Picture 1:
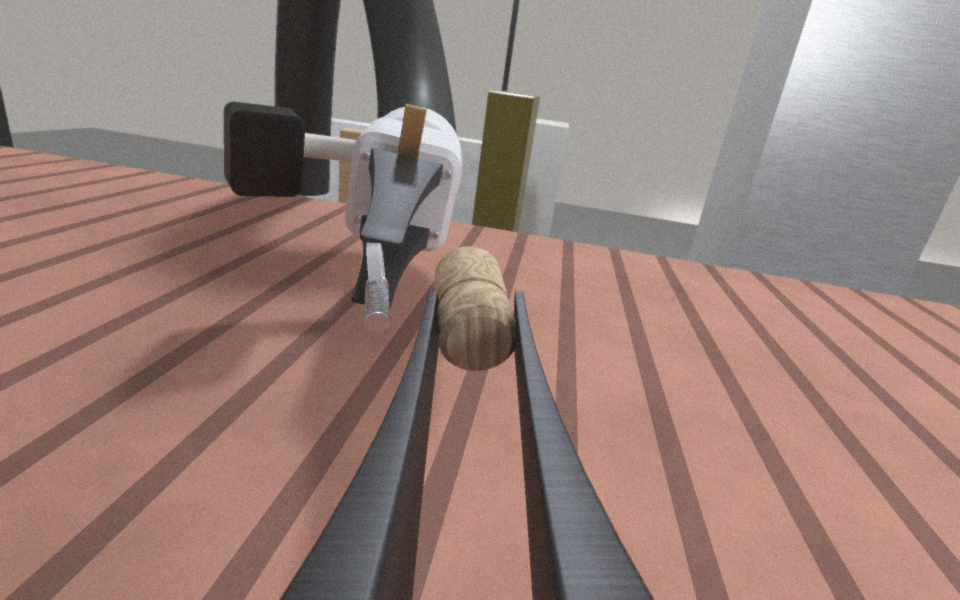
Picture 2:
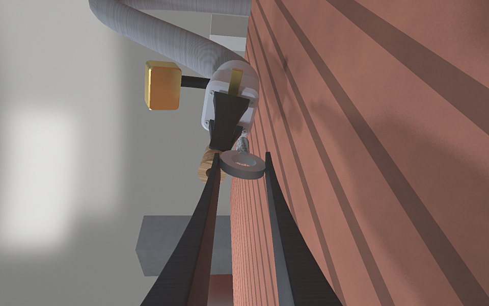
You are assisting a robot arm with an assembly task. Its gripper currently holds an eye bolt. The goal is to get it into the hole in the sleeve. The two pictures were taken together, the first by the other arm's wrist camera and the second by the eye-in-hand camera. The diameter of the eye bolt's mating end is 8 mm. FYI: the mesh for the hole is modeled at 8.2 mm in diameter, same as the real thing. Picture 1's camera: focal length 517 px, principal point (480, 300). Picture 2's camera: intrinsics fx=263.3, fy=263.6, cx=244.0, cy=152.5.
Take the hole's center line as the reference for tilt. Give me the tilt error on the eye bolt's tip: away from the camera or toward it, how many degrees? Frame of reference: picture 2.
Away from the camera, 4°

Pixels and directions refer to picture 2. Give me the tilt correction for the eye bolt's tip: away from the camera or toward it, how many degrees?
Toward the camera, 4°

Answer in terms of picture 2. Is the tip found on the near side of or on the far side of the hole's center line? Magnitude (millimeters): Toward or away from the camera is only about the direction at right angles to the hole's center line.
near side, 27.9 mm

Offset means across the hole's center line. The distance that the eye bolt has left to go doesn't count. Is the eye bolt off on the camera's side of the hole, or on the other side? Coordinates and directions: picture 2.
the camera's side

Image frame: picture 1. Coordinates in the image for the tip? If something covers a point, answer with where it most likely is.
(376, 323)

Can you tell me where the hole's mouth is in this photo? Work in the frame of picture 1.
(467, 276)

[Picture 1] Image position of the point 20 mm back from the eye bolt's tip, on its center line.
(377, 292)

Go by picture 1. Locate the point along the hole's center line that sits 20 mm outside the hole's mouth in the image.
(462, 247)

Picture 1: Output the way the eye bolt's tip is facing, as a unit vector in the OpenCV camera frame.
[0.17, 0.49, -0.85]

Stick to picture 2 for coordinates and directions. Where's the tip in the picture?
(242, 142)

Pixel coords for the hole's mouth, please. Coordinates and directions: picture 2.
(211, 173)

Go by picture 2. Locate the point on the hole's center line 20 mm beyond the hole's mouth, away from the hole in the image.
(207, 189)

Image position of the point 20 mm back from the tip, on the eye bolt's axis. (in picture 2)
(242, 154)

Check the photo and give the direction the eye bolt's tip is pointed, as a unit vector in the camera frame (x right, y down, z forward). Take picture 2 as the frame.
[0.00, -0.38, 0.93]

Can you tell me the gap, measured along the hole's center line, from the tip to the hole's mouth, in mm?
1.6 mm

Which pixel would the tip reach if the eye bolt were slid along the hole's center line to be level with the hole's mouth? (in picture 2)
(242, 141)

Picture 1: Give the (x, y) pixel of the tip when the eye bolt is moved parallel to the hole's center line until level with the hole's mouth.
(376, 326)

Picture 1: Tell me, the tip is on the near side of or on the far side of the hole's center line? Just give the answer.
far side

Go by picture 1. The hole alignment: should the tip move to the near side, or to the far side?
near side
